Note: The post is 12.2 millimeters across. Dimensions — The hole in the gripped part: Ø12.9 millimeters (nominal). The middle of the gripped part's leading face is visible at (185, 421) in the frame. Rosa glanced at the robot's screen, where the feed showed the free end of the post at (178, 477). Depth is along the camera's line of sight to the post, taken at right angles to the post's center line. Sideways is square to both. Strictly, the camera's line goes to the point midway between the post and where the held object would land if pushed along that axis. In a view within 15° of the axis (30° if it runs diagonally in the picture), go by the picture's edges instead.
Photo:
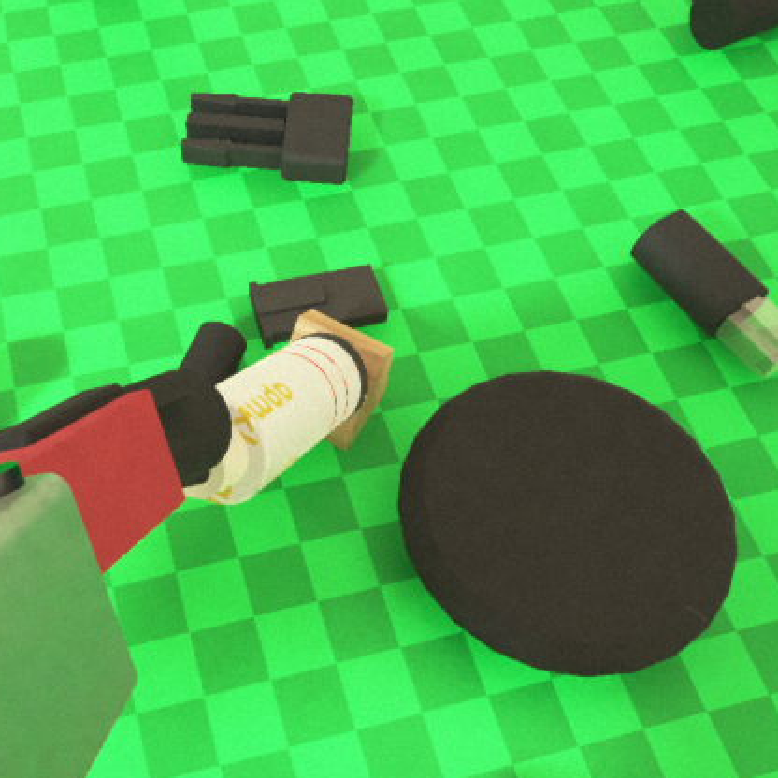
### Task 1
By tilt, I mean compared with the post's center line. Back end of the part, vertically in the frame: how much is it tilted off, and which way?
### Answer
3°, up
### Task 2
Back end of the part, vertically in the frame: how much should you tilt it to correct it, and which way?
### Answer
3°, down
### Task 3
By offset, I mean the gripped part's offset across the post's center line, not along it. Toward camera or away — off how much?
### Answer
7.2 mm toward the camera.
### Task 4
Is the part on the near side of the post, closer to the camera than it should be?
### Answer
Yes
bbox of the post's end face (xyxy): [168, 466, 188, 488]
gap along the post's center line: 0.6 mm
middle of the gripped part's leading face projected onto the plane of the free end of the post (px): (187, 420)
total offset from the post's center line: 9.8 mm
